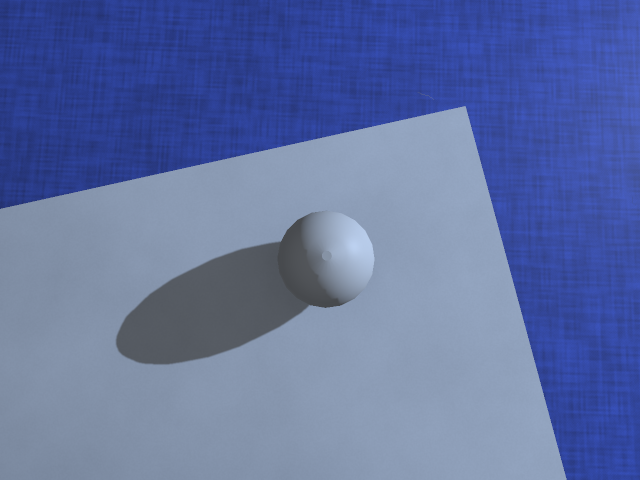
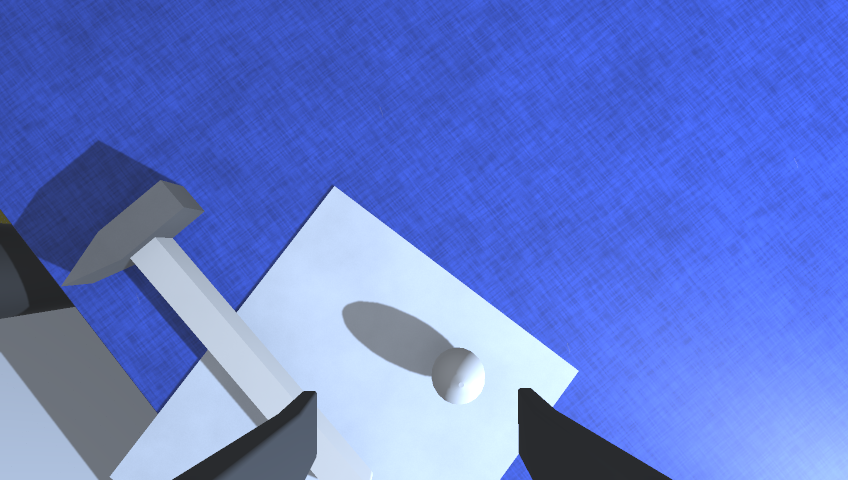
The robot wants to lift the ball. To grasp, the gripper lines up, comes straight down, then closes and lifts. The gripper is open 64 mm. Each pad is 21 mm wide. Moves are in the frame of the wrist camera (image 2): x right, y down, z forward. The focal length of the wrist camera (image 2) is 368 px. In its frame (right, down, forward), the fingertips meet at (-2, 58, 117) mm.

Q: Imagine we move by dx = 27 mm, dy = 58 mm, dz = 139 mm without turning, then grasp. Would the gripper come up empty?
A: Yes

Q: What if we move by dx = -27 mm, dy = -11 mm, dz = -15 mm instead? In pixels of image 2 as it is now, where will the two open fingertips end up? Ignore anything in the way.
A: (202, 413) and (435, 410)

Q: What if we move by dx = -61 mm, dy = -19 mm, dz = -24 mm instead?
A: (44, 399) and (301, 395)
